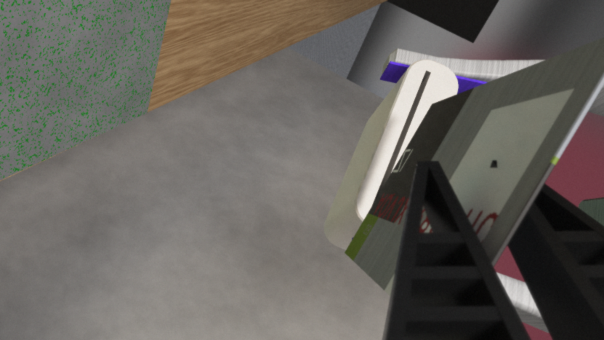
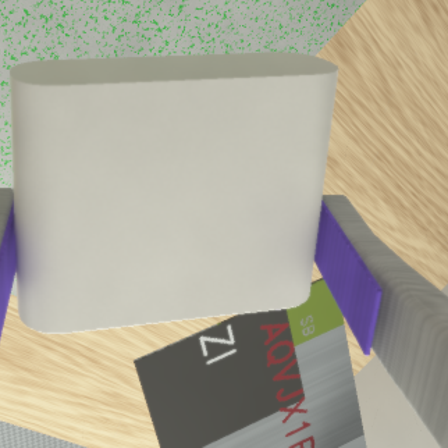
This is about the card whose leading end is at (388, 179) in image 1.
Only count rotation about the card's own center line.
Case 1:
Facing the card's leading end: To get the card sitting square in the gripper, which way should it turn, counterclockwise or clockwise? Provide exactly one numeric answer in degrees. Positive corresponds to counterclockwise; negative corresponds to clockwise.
-30
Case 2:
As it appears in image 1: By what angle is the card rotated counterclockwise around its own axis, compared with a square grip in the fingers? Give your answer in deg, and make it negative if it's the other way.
-30
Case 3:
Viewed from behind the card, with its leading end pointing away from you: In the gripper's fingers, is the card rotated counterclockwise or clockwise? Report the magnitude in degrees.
30° clockwise
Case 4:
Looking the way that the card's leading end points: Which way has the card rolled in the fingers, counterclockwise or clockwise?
clockwise
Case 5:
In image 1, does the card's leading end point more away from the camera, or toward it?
away
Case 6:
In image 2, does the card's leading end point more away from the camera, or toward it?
toward
